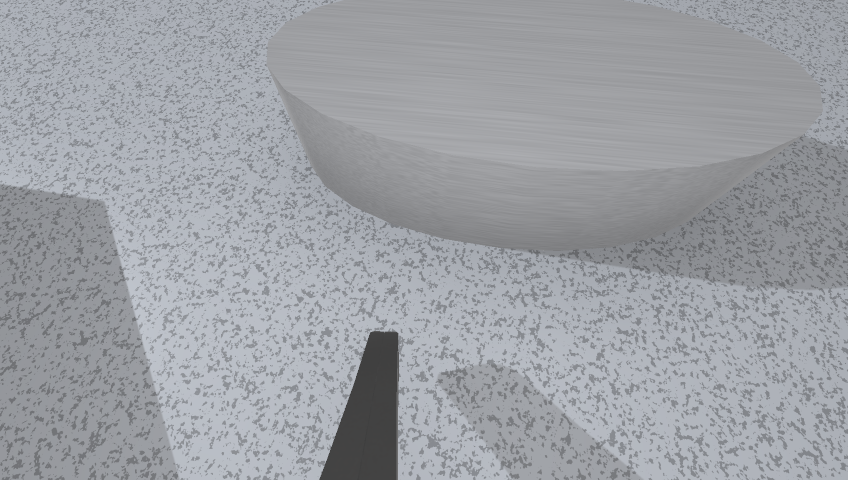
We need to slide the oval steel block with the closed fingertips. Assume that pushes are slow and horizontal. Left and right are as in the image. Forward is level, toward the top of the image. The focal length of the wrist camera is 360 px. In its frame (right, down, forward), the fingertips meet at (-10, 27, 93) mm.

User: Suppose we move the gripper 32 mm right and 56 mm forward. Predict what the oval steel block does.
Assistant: It slides along with almost no turn.

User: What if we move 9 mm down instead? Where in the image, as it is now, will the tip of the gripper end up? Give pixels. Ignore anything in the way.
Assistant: (388, 350)

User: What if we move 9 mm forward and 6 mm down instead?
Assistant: (389, 314)

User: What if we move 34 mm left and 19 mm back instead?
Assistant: (235, 427)

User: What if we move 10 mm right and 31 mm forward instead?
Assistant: (425, 237)
